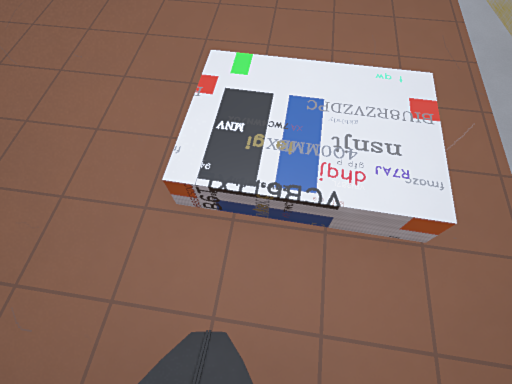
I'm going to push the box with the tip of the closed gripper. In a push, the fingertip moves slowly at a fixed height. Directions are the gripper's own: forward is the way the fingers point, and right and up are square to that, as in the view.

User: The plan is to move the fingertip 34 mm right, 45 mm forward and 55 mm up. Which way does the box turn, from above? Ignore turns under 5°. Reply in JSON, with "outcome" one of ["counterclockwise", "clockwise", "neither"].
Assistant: {"outcome": "neither"}

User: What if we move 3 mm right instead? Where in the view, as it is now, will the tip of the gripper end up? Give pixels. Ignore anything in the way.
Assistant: (218, 338)

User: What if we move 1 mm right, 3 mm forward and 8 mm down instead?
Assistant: (213, 353)

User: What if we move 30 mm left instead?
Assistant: (121, 339)

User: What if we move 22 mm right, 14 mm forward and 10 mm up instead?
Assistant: (269, 292)
